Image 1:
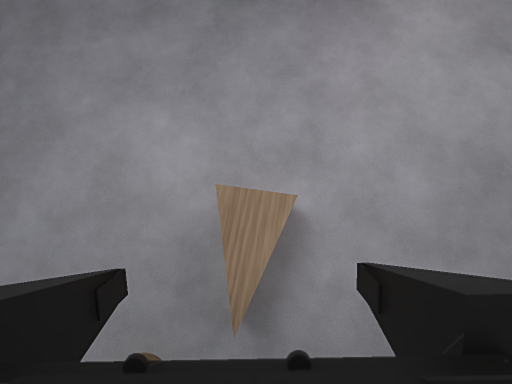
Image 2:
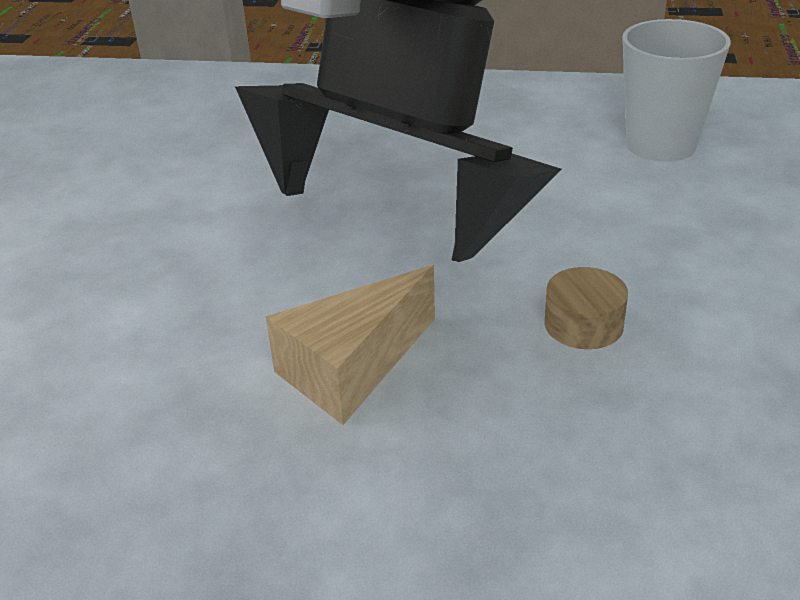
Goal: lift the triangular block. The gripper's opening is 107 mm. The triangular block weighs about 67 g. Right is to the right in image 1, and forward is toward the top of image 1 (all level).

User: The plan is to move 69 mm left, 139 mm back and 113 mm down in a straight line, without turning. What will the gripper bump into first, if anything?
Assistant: The cylinder
